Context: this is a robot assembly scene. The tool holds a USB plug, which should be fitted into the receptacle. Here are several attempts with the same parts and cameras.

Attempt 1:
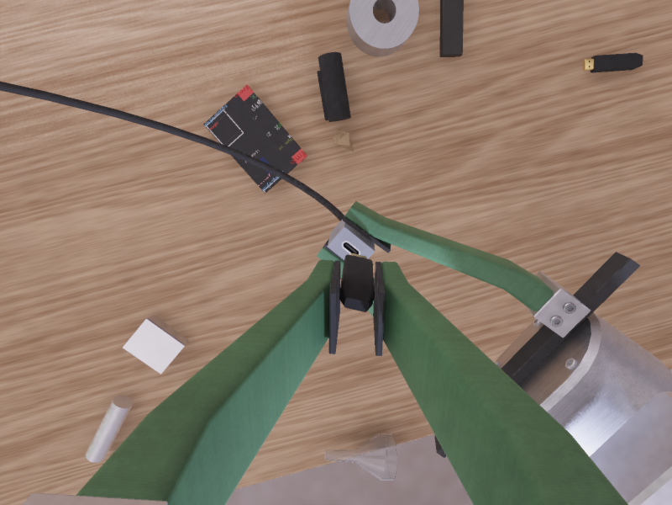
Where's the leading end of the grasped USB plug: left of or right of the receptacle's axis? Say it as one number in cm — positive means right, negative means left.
+0.3

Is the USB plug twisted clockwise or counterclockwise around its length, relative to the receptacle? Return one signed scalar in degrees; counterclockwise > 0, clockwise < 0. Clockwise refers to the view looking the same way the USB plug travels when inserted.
+27

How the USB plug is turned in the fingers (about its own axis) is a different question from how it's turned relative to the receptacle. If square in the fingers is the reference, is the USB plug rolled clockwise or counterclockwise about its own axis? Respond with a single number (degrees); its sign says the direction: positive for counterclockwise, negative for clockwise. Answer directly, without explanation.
-12

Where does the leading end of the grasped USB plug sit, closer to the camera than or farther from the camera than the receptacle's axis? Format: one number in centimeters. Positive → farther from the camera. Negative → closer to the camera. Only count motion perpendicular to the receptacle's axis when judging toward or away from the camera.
+0.1
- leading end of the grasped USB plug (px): (358, 257)

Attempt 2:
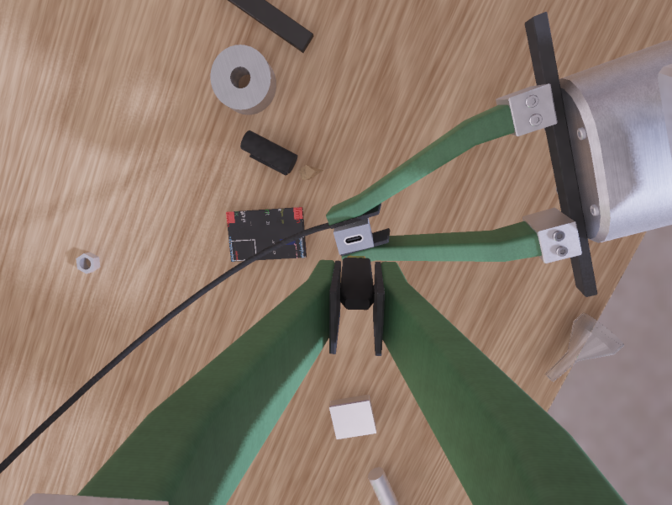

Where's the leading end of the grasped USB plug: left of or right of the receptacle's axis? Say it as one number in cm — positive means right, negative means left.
+0.2

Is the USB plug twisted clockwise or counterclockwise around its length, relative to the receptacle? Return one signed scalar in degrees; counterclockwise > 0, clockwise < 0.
-15

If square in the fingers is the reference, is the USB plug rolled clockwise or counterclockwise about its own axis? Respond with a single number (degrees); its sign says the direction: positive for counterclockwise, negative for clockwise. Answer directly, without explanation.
0

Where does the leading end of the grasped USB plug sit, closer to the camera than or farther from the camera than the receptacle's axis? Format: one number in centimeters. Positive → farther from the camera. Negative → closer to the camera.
0.0
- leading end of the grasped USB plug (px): (356, 258)
